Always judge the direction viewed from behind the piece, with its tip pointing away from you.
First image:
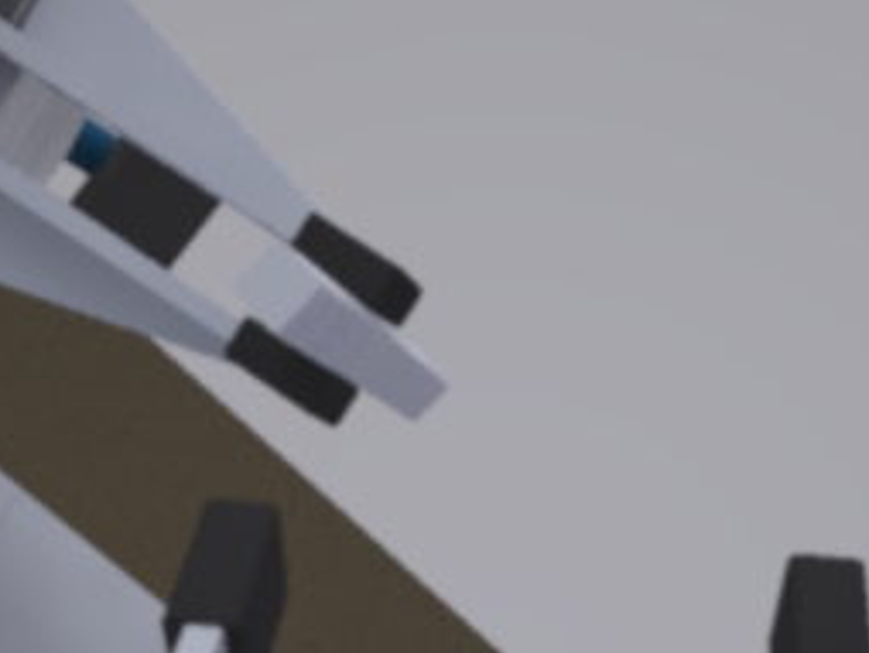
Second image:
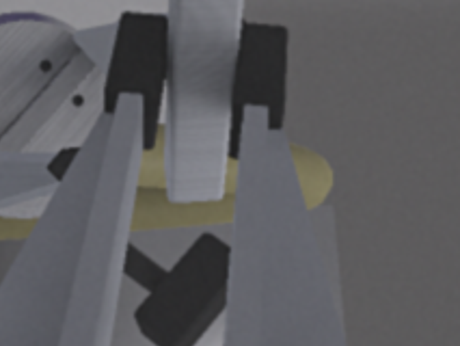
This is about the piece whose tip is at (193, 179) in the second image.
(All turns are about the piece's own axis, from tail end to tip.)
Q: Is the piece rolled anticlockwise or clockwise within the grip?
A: Anticlockwise
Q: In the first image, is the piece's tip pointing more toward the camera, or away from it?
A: Toward
